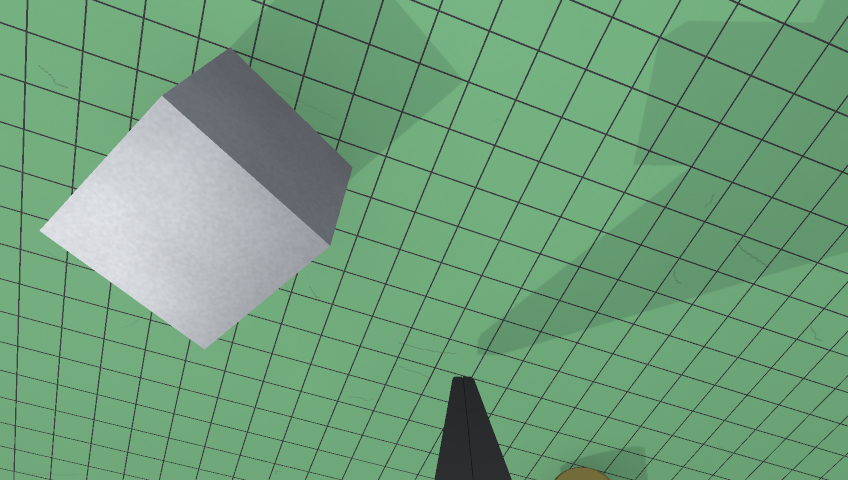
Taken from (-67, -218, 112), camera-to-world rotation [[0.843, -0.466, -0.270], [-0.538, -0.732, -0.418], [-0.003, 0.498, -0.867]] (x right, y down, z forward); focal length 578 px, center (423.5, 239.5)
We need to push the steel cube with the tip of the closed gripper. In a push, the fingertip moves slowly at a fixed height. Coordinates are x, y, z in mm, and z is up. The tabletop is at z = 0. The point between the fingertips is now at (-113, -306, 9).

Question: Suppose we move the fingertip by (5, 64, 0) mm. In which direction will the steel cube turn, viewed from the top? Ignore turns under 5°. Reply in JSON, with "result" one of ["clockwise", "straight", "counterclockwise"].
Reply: {"result": "counterclockwise"}
